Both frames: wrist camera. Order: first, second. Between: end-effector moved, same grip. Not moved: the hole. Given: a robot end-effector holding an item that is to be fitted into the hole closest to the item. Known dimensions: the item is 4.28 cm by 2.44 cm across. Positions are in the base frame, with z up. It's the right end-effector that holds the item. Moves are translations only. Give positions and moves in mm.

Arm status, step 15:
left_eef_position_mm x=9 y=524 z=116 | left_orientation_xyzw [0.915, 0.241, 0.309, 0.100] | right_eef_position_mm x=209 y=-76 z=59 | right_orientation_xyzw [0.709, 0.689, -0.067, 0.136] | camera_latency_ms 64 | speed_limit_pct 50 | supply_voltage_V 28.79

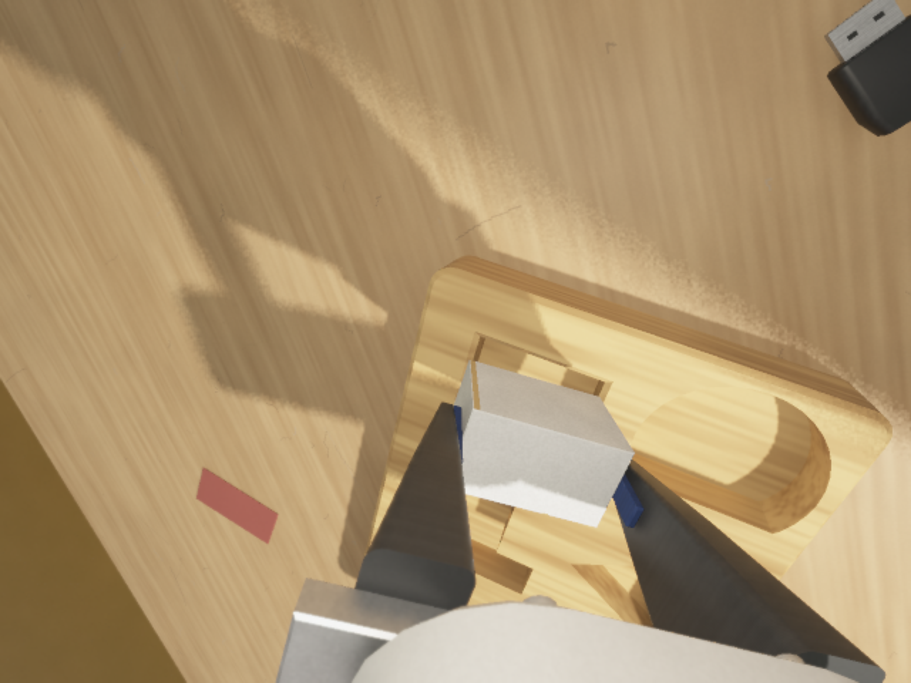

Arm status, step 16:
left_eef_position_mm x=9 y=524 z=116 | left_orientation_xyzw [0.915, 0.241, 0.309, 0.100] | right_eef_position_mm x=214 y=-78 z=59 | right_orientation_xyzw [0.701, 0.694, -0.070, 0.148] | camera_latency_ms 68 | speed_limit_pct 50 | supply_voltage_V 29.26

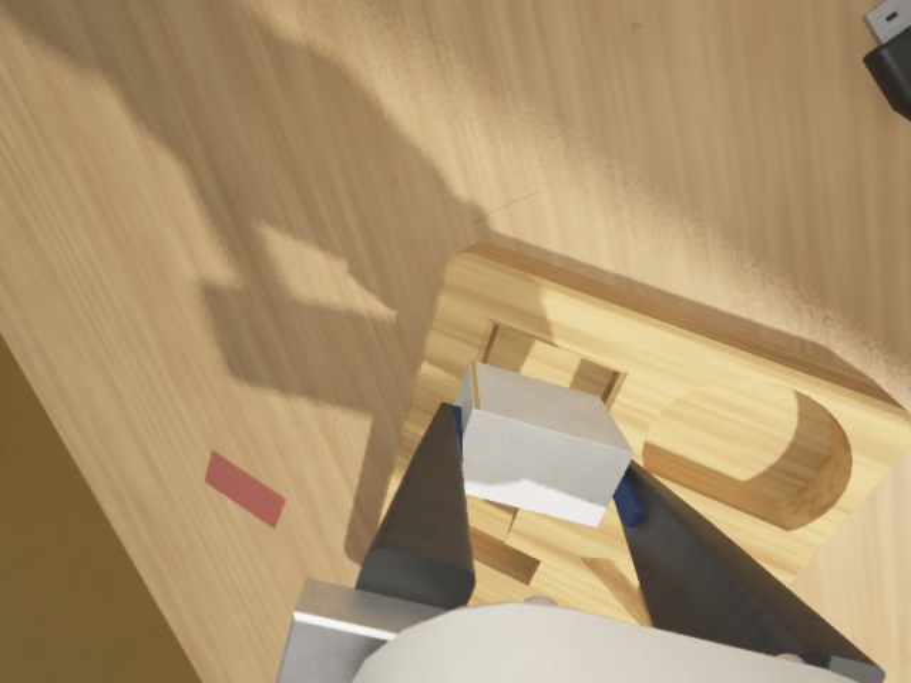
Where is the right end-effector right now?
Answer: x=214 y=-78 z=59
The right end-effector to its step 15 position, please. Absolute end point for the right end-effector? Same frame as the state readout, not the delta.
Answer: x=209 y=-76 z=59
